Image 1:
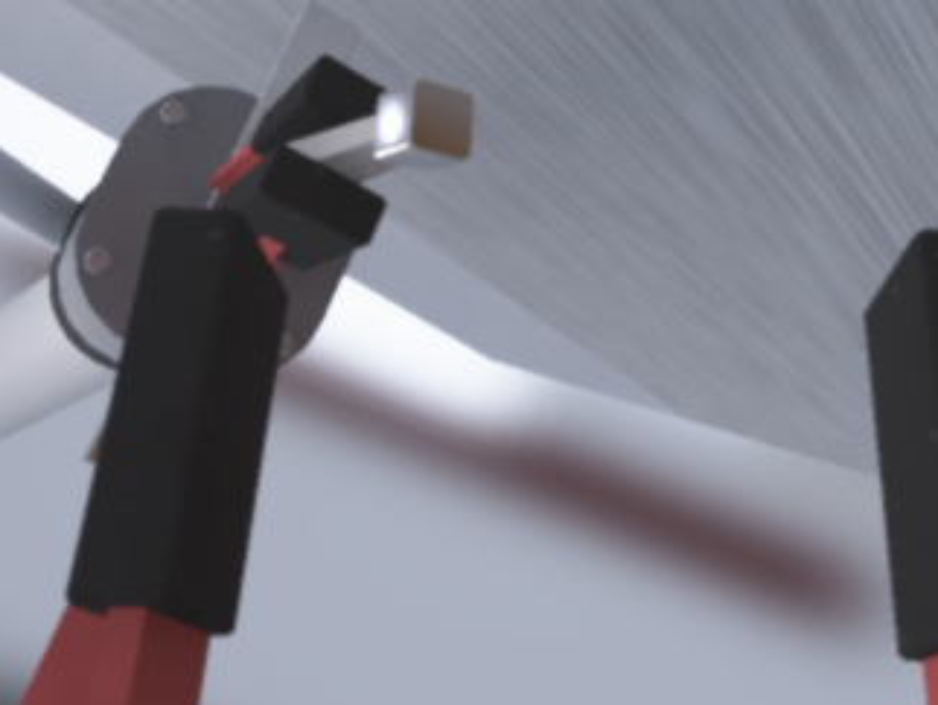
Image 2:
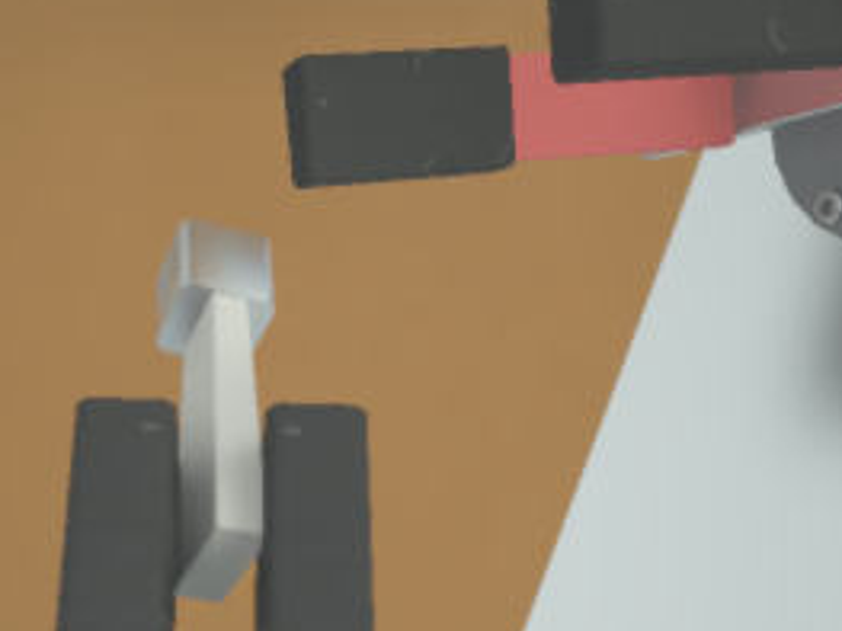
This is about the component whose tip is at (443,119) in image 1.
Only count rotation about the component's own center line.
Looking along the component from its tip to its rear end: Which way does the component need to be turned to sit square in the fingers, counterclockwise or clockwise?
Clockwise

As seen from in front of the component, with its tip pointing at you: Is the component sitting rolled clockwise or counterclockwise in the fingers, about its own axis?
Counterclockwise

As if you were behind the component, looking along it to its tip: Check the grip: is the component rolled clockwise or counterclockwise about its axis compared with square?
Clockwise

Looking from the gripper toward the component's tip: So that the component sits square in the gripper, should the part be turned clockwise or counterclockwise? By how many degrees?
Counterclockwise, 19°
